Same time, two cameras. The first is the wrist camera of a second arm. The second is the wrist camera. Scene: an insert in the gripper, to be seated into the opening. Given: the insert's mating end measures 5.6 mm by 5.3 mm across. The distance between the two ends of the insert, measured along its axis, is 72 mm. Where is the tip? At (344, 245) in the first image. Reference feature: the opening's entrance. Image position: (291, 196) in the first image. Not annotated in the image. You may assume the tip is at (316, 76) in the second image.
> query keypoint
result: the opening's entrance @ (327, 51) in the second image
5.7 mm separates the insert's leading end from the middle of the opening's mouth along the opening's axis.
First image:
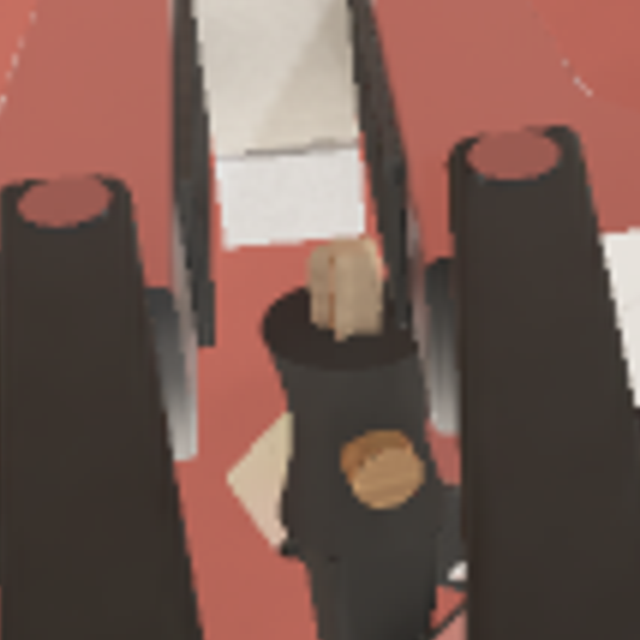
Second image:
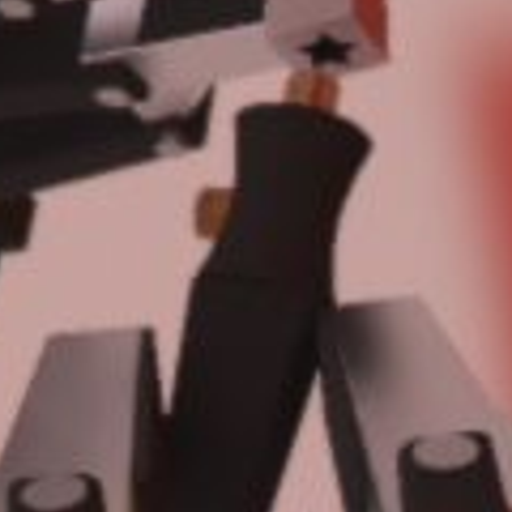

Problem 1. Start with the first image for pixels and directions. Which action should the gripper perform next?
Tilt the insert's rear end 12° to the far side, pivoting on its tip. Twist it 12° counterclockwise, as seen from its rear end. Move the insert 0.0036 m left. Then push it straight in.

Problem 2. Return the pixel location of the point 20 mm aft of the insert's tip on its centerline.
(360, 457)

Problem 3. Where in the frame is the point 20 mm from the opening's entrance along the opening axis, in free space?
(311, 384)

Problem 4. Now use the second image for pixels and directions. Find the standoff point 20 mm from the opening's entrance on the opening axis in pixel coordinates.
(326, 213)

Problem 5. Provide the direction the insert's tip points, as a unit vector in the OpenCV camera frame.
[0.26, -0.88, 0.41]

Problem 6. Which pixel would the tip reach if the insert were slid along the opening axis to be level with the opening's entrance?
(316, 32)

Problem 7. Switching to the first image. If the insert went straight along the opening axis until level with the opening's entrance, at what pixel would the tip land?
(340, 188)

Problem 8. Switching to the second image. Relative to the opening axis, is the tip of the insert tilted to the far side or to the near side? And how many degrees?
6° to the near side

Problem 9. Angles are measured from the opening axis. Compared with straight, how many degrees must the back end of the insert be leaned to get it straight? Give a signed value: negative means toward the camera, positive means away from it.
-6°

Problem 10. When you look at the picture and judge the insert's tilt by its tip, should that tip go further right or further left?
The tip should go further left.

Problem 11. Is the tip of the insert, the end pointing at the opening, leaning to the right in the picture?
Yes
